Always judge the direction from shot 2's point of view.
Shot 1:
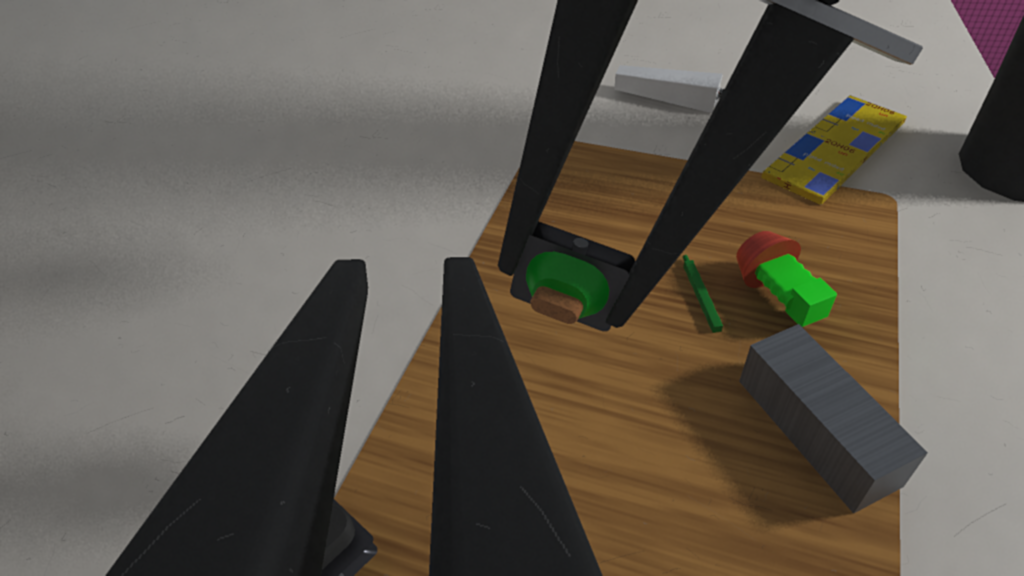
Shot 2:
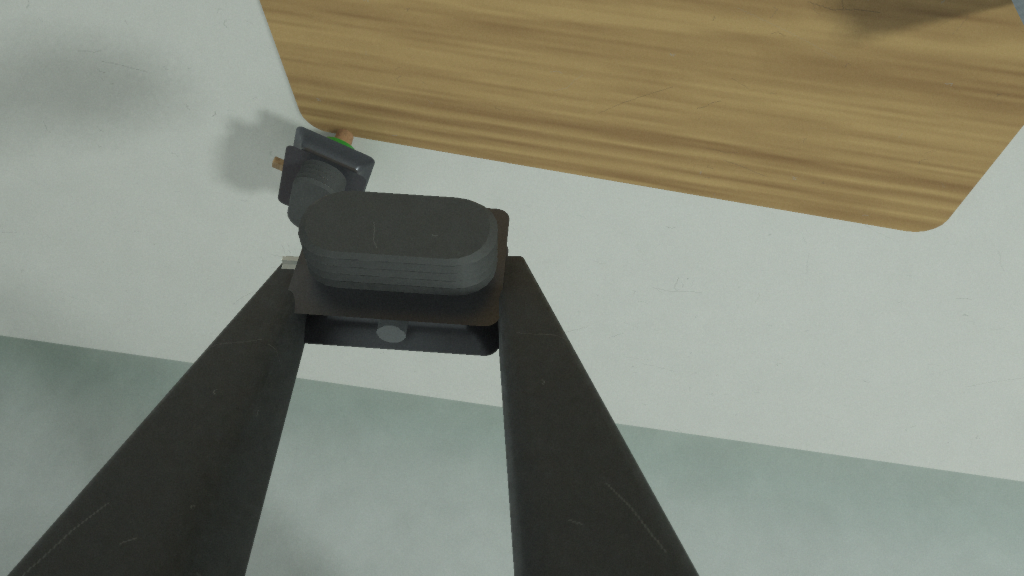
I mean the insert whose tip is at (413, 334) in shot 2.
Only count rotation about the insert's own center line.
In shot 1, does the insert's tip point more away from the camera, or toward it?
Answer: Toward

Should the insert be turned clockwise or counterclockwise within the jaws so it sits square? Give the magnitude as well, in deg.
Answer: Counterclockwise, 7°

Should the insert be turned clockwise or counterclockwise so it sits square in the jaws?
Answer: Counterclockwise

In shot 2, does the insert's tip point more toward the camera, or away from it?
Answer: Away
